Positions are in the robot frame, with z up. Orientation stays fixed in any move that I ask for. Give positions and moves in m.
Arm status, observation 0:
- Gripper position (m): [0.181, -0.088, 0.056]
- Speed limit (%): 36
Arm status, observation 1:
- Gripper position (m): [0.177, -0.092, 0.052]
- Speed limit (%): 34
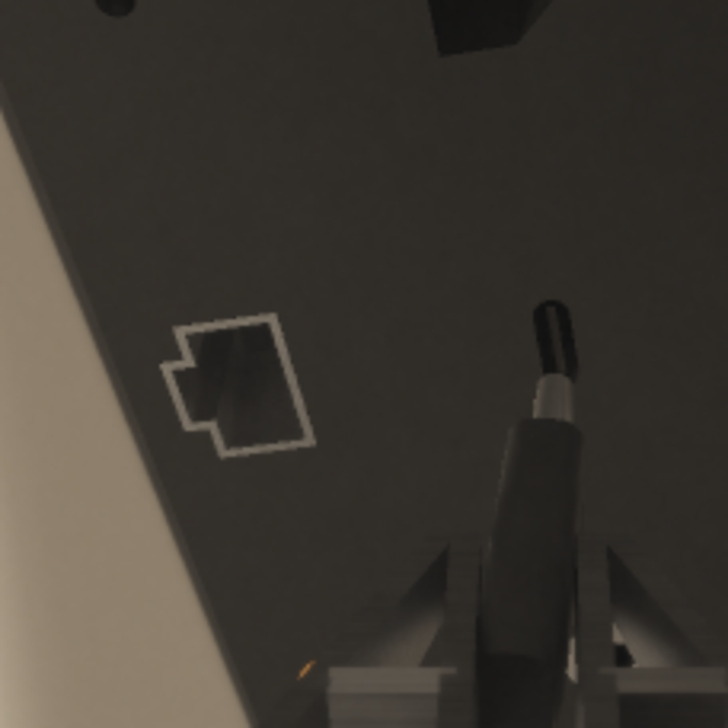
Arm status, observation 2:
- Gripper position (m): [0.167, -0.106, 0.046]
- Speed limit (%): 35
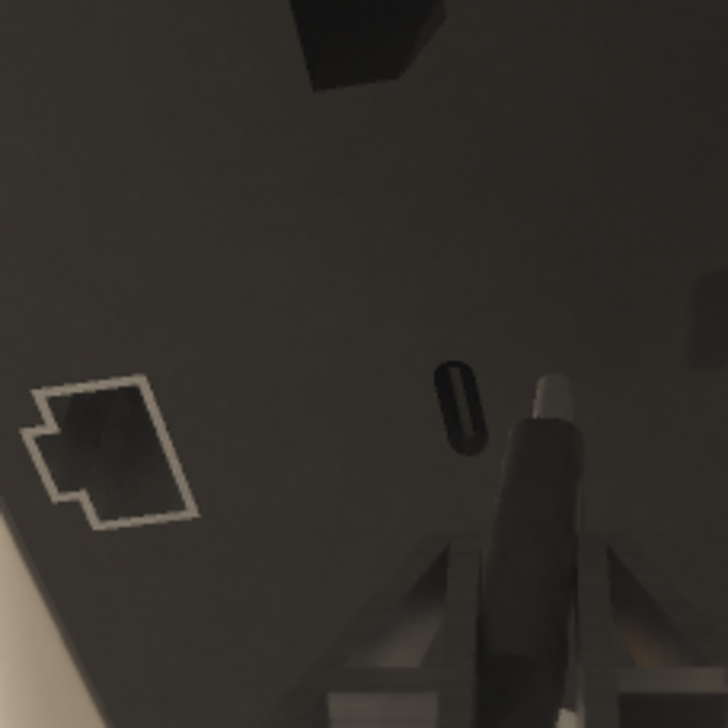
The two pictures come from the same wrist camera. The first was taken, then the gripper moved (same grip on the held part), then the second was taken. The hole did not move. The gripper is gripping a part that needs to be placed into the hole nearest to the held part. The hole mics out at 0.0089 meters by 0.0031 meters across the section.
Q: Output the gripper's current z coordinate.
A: 0.046
